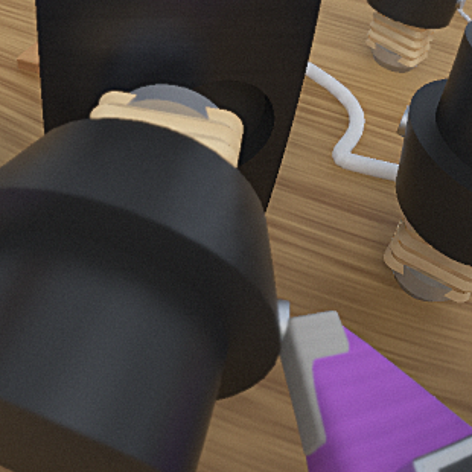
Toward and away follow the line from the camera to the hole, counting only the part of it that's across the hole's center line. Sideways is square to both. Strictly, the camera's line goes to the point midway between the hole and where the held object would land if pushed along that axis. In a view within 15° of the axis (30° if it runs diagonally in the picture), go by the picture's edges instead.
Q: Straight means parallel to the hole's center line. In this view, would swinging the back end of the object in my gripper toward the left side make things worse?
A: Yes
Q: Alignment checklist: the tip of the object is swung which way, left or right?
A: right
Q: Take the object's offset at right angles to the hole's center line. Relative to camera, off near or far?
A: Near
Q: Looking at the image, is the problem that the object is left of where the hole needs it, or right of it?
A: It's left of it.
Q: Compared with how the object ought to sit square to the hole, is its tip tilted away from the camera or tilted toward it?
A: Away from the camera
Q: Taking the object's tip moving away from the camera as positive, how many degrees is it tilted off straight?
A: 10°
